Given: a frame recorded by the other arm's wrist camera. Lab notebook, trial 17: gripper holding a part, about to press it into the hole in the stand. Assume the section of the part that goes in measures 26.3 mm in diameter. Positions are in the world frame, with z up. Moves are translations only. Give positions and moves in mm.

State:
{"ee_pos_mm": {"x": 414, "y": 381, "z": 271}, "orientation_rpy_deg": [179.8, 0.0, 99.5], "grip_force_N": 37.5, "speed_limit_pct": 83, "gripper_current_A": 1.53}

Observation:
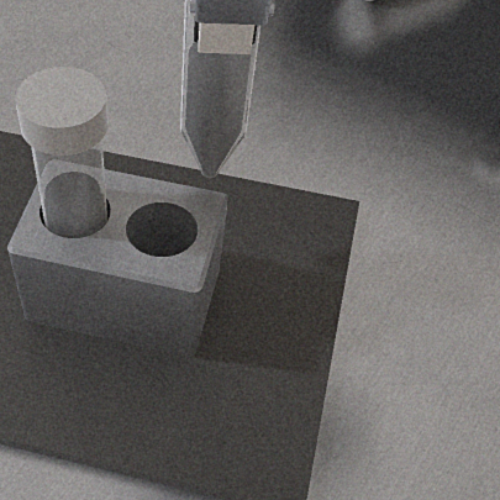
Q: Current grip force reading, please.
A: 37.5 N
